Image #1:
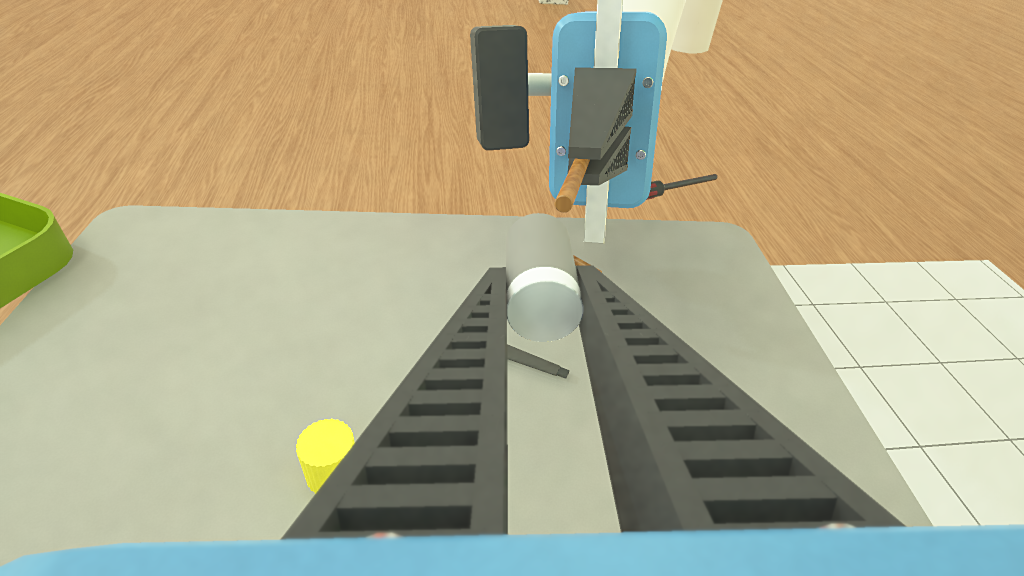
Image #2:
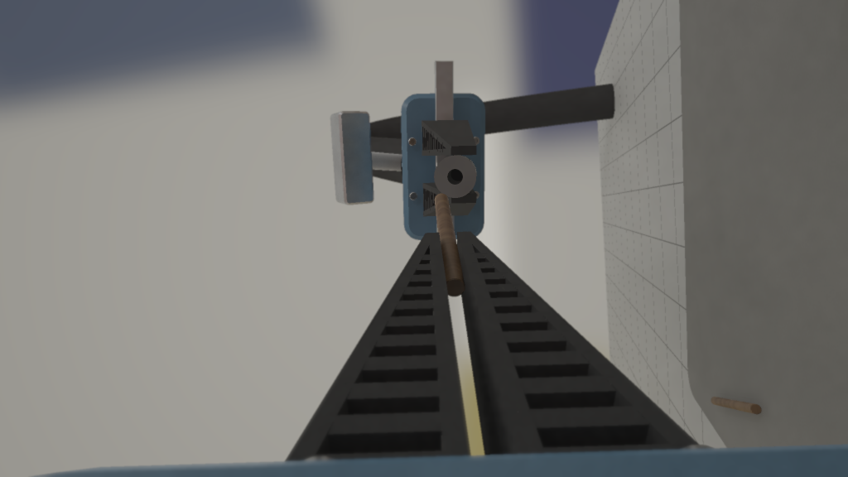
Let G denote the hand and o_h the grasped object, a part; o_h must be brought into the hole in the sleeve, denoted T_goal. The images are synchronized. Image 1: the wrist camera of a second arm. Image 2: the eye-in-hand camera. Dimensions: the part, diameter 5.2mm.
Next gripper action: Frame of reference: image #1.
Tilt the part's back end 12 deg left and 9 deg toward the camera, pivoting on its tip. Shift the part 8.5 mm left and 3.3 mm away from the camera. Then push it straight in.
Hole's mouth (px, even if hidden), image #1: (537, 242)
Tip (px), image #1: (563, 204)
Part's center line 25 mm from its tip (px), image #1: (573, 179)
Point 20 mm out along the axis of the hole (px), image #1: (534, 208)
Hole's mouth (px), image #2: (455, 176)
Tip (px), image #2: (441, 199)
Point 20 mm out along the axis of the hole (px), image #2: (452, 179)
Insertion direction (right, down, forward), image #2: [0.11, -0.18, 0.98]
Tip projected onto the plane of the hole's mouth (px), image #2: (443, 196)
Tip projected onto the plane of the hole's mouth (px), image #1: (568, 226)
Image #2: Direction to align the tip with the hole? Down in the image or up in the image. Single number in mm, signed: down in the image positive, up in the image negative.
-7.9
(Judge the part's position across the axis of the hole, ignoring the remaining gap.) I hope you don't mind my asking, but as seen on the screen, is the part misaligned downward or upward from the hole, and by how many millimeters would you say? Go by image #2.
Downward, 7.9 mm
